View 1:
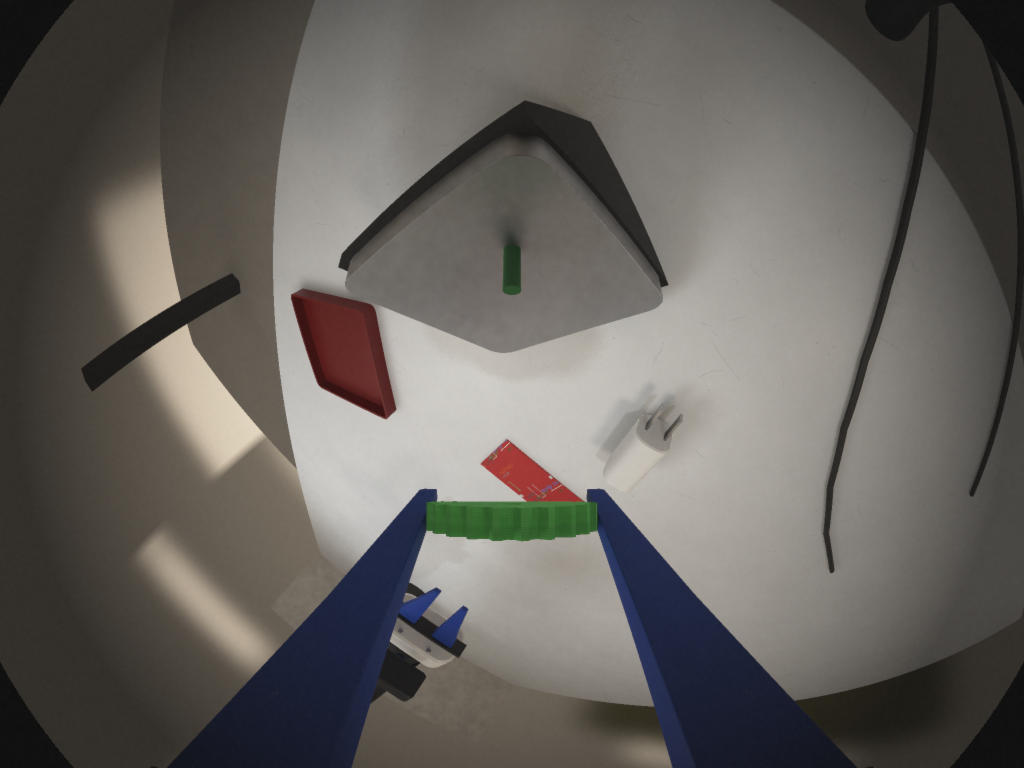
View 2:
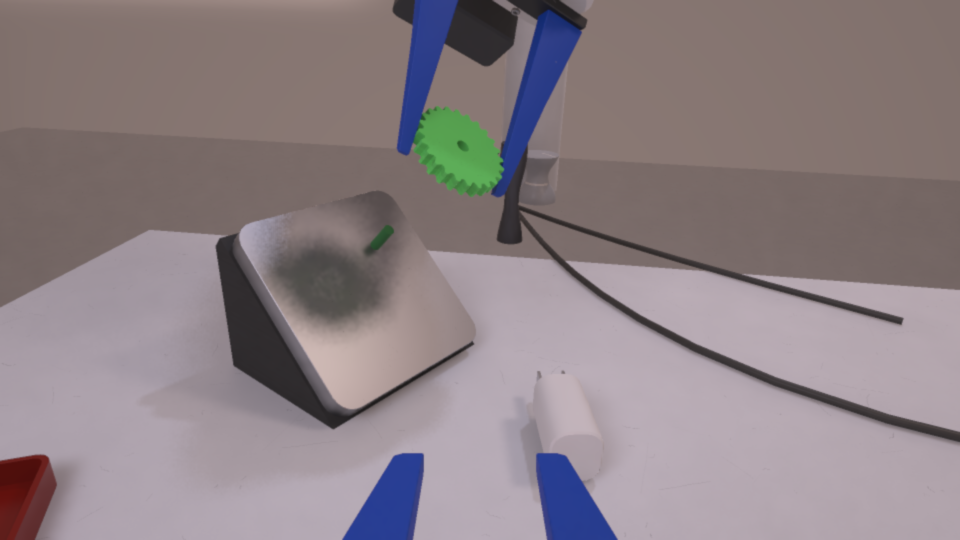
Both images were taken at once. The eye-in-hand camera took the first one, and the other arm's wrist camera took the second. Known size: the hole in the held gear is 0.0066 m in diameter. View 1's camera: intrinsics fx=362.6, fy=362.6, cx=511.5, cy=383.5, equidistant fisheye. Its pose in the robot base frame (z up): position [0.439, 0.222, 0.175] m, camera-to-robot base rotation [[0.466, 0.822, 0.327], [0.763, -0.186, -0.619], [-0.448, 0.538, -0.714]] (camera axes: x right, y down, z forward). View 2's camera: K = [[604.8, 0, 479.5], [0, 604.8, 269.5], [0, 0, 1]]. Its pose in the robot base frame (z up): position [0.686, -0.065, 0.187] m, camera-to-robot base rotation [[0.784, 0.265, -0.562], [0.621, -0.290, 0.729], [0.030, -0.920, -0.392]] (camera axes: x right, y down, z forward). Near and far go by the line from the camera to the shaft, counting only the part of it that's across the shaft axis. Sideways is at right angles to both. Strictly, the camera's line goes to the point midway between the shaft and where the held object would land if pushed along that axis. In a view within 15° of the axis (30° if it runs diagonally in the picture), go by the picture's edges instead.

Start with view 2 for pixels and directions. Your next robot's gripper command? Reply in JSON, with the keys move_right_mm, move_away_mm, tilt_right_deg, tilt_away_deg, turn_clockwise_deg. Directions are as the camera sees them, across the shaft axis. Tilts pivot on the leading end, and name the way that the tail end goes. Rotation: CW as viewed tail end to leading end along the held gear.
{"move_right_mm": -0.1, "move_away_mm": -0.1, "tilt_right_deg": 0, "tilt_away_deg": 0, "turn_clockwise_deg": 0}
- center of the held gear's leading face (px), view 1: [512, 503]
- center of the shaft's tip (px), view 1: [511, 290]
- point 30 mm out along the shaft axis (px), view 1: [511, 376]
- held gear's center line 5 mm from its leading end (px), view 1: [512, 521]
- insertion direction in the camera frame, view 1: [0.00, -0.96, 0.29]
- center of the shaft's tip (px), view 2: [389, 229]
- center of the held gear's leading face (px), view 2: [454, 155]
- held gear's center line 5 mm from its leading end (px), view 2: [460, 149]
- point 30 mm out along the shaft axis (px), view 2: [415, 199]
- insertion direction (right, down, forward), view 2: [-0.56, 0.48, 0.67]
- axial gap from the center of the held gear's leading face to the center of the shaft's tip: 67.7 mm
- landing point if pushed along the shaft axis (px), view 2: [389, 229]
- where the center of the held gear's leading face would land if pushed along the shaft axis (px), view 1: [512, 290]
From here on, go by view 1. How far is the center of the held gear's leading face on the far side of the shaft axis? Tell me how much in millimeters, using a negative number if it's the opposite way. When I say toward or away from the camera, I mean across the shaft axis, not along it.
0.0
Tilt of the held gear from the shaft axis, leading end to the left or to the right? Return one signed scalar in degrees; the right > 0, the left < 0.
0.0
